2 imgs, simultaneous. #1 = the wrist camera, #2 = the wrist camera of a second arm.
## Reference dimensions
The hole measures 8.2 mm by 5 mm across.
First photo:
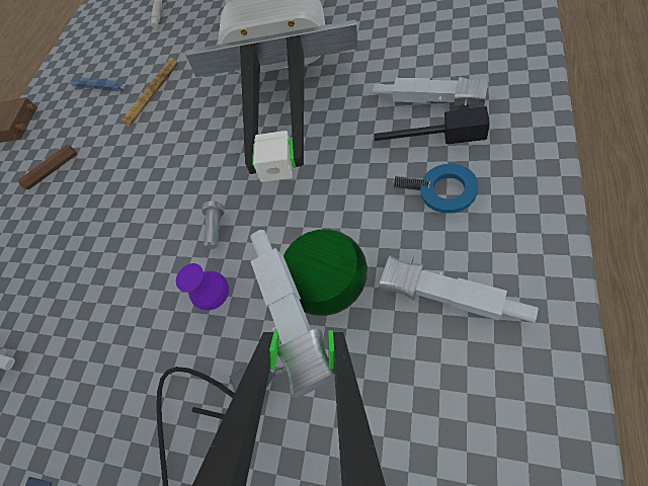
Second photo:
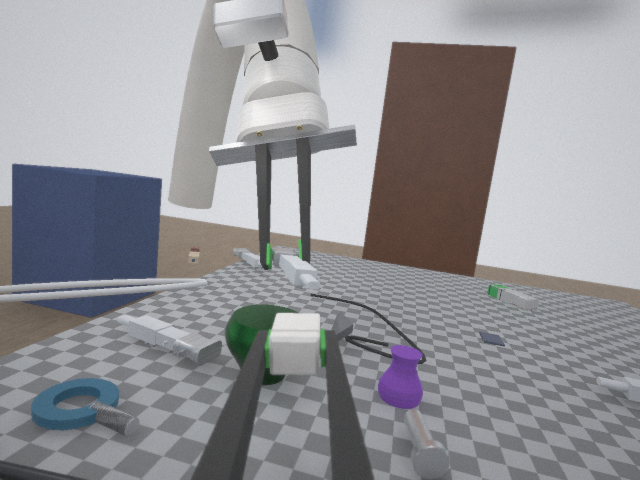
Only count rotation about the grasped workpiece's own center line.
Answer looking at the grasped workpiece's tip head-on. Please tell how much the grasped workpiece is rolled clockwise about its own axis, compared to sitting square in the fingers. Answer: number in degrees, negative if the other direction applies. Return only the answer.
18
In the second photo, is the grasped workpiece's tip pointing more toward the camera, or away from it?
Toward
